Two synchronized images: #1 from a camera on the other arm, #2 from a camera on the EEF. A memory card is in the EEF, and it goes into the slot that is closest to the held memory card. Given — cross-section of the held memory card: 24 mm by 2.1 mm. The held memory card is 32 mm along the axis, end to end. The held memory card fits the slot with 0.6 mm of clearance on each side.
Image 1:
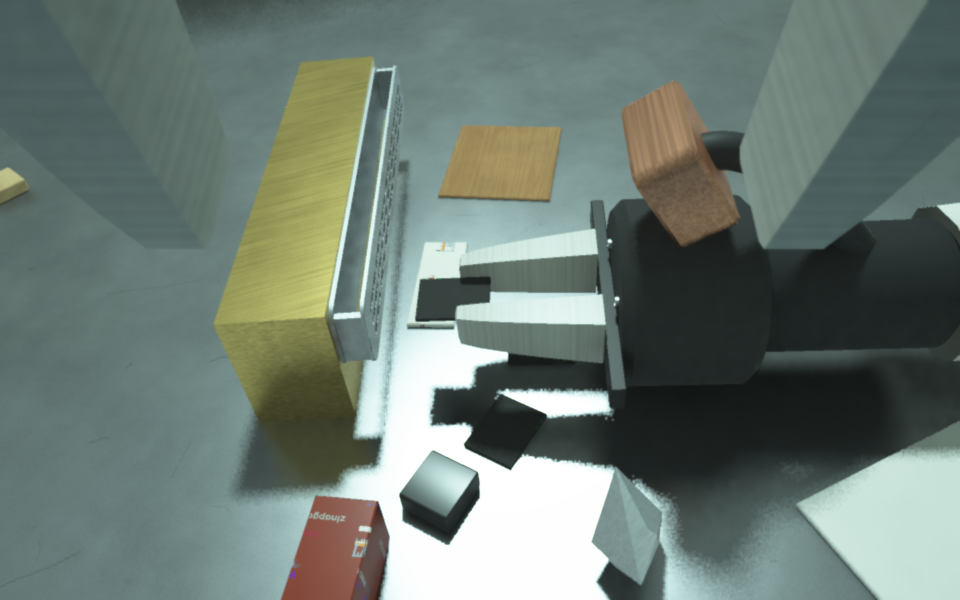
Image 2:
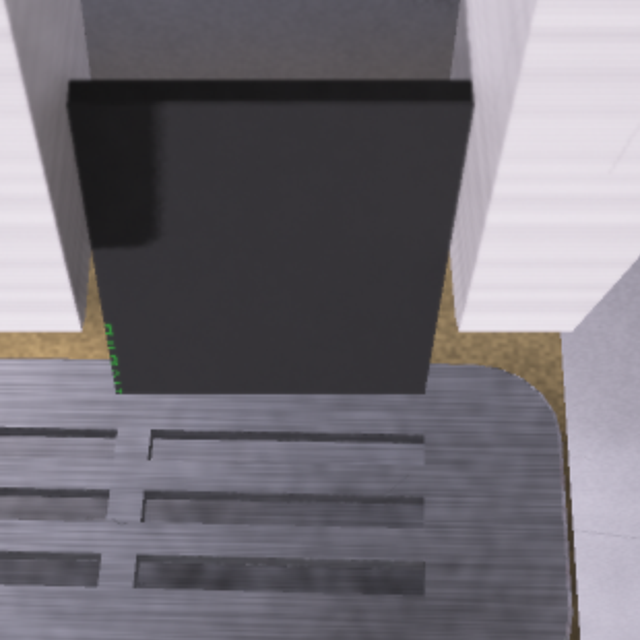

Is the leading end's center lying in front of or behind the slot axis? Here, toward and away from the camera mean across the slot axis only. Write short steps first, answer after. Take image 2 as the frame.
Image 2: leading end at (270, 384), slot at (282, 509)
Image 1: leading end at (417, 300), slot at (375, 301)
Let g be the gap along the axis, d the offset away from image 2's camera, and s the offset to the right in image 2
s ≈ 0.1 mm
In image 2 it looks 9.8 mm out along the axis: 0.47 g + 0.88 d = 9.8
In image 1 it looks 18.3 mm out along the axis: 0.98 g + 0.14 d - 0.11 s = 18.3
Solving: g = 18.5 mm, d = 1.3 mm
Final answer: behind
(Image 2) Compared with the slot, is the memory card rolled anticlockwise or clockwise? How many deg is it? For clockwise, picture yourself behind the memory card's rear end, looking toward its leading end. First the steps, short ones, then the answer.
Across its leading end, its midline runs from (117, 384) to (423, 384)
Matched to the slot, that would run from (117, 377) to (423, 391)
So it's rolled about 3° anticlockwise
Final answer: 3 degrees anticlockwise
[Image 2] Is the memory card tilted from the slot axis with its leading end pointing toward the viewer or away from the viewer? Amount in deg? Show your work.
If it were straight, the memory card would be seen about 33° from end-on
It's seen about 33° from end-on
Its rear end leans 33 - 33 = 0°
Final answer: 0 degrees
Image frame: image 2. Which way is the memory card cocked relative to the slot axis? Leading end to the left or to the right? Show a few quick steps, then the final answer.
Leading end at (270, 384)
30 mm back along its center line: (270, 114)
If it were straight, that would be at (242, 112)
The difference has a component of 27.4 px to the right
At about 16.59 px/mm, that's 27.4 / 16.59 = 1.7 mm
Its rear end leans asin(1.7 / 30) = 3° that way, so its leading end points to the left
Final answer: left
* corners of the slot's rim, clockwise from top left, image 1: (377, 279), (378, 284), (373, 324), (372, 319)
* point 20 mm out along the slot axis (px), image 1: (420, 298)
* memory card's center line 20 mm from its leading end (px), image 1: (462, 298)
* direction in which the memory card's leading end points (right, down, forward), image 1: [-1.00, 0.03, 0.08]
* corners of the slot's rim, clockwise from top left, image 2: (144, 489), (424, 495), (424, 528), (140, 522)
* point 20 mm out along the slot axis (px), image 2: (269, 386)
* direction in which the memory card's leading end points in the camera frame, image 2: [0.00, 0.52, 0.85]
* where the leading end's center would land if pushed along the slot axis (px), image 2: (281, 497)
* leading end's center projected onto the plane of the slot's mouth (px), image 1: (375, 302)
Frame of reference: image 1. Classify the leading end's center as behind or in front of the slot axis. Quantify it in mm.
0.8 mm behind
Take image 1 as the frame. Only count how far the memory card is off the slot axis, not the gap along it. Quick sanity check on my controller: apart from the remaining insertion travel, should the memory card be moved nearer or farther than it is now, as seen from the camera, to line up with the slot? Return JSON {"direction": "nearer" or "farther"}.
{"direction": "nearer"}
